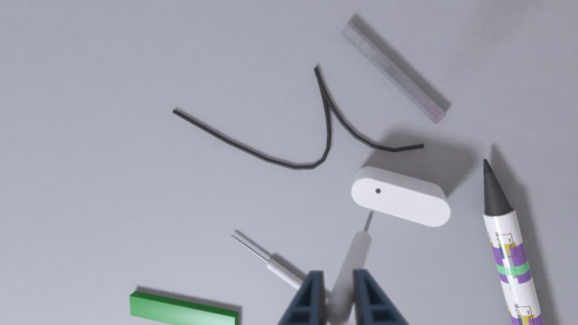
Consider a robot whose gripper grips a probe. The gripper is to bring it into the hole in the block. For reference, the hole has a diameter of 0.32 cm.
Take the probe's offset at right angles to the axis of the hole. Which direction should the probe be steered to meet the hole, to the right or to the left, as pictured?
It should be steered to the right.
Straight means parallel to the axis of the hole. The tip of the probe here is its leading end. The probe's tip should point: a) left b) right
a
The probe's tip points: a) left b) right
b
